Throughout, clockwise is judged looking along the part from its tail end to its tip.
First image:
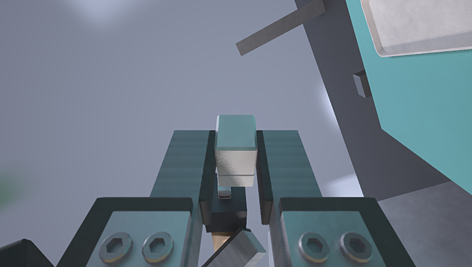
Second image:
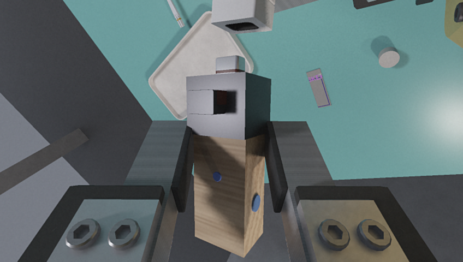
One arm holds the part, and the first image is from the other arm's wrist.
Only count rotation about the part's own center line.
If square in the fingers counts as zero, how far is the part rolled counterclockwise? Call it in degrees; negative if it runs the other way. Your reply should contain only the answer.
32

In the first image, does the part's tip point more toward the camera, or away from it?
toward
